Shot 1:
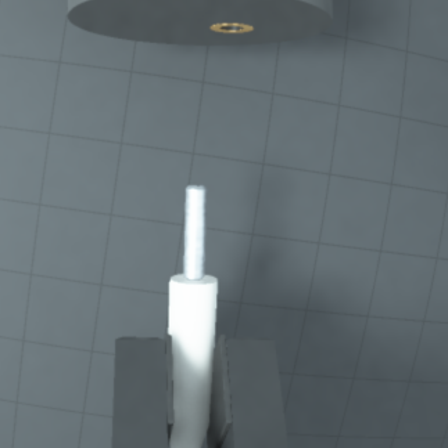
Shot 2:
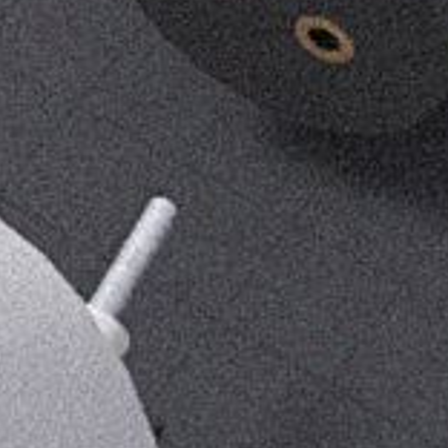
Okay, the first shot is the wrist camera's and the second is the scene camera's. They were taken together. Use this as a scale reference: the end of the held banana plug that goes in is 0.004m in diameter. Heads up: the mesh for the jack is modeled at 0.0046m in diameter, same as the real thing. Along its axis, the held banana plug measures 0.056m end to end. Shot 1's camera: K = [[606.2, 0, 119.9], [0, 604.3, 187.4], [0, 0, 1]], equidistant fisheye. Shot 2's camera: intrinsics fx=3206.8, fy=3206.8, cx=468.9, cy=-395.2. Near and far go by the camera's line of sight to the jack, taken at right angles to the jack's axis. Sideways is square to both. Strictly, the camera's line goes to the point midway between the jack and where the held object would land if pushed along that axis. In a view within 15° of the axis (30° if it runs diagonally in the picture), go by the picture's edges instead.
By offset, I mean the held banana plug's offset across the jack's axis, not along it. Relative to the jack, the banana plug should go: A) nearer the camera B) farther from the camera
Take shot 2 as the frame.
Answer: A

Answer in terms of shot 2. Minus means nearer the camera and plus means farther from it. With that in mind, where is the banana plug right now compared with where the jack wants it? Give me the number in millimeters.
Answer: +2.5 mm

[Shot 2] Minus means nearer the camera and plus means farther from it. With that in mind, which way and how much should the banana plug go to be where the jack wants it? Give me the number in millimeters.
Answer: -2.5 mm

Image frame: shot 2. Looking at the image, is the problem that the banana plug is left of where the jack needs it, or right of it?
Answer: It's left of it.
